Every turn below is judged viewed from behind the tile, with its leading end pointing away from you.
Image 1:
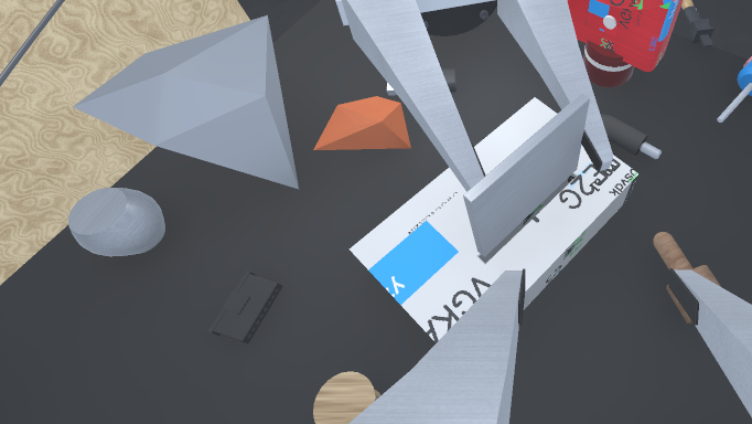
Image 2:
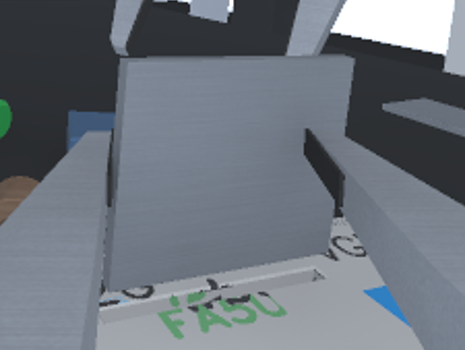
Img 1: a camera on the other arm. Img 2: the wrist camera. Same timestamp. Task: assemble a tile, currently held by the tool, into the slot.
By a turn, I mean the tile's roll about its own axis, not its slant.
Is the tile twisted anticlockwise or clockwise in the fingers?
Anticlockwise

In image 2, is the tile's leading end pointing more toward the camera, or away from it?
Away

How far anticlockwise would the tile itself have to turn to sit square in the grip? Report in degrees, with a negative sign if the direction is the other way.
-25
